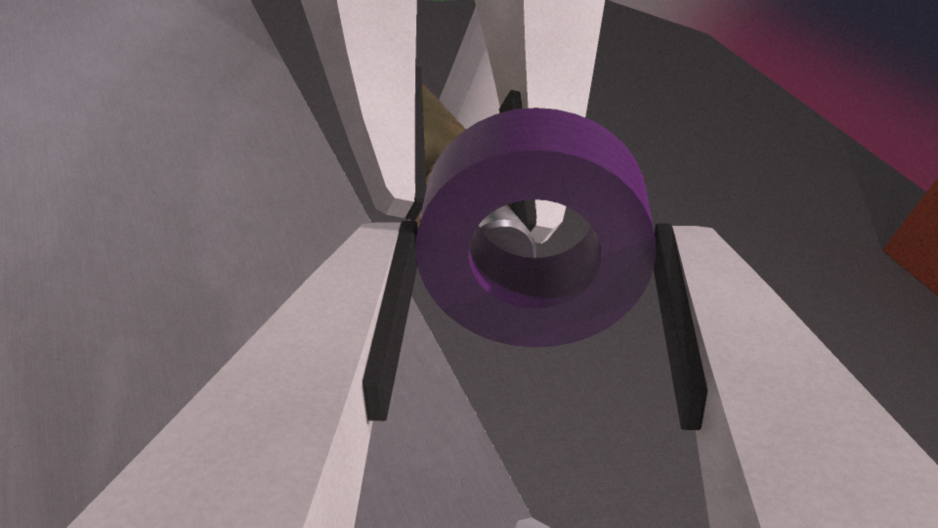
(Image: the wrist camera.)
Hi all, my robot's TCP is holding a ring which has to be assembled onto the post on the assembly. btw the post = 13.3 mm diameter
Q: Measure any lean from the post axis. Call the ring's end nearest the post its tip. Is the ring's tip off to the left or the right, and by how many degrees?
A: The right, 19°
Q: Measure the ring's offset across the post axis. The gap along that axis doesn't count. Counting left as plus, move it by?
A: 3 mm
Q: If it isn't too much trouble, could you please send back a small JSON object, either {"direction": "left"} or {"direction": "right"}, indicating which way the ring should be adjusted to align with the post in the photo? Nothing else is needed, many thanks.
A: {"direction": "left"}
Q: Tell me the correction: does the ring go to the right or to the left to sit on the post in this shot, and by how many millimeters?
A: To the left, 3 millimeters
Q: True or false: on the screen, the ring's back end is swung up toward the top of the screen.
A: False
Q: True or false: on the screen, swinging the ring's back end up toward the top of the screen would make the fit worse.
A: False
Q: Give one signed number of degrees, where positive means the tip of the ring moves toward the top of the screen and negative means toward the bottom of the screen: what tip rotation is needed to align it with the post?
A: -11
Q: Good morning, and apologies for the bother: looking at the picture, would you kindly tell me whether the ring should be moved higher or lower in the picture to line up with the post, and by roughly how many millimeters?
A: Lower, by 12 mm
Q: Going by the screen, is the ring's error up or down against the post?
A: The error is up on the screen.
